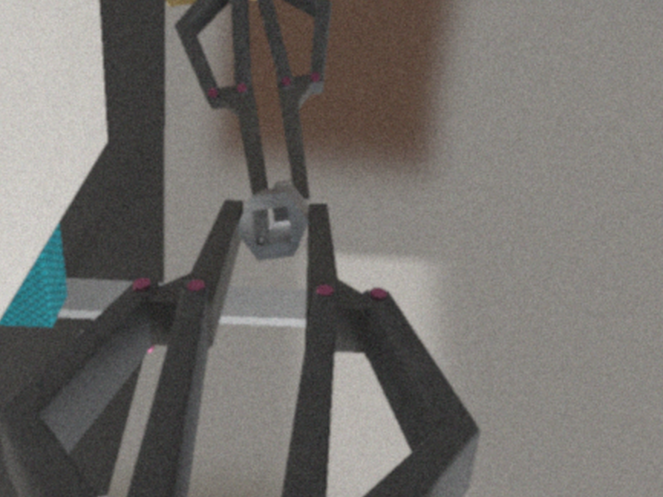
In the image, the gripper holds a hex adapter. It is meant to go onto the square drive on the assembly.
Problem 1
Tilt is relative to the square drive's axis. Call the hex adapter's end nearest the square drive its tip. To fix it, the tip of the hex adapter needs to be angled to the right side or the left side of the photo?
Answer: It needs to be angled to the left side.

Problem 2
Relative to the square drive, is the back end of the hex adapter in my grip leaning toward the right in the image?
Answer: No
